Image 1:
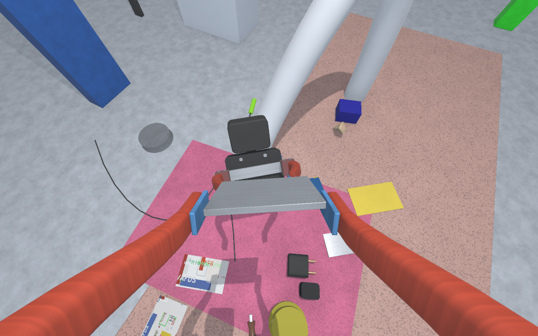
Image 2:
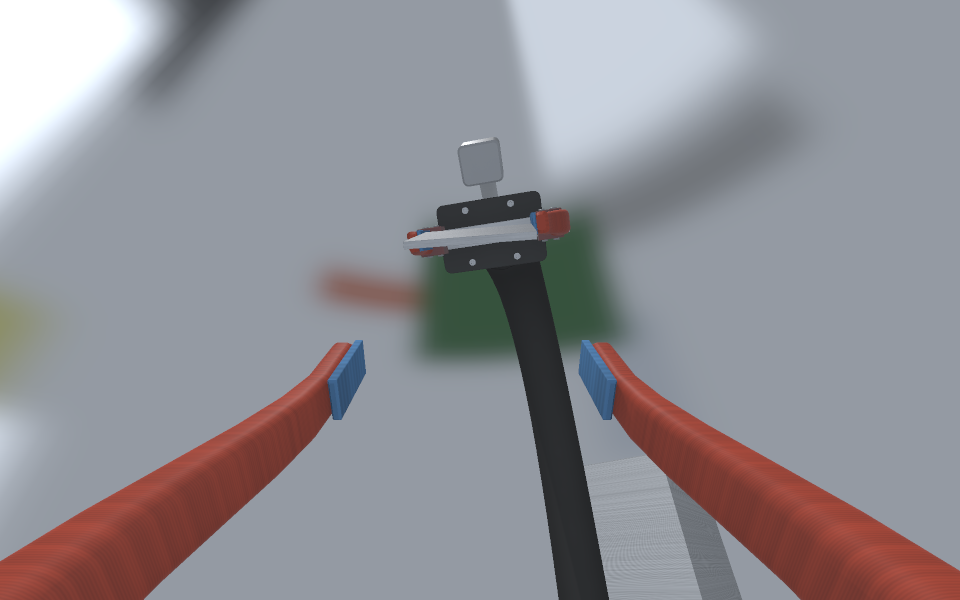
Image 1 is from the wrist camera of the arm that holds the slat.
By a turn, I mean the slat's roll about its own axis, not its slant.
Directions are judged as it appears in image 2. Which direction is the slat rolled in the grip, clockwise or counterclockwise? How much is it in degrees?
clockwise, 4°
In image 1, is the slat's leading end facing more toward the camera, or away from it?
away
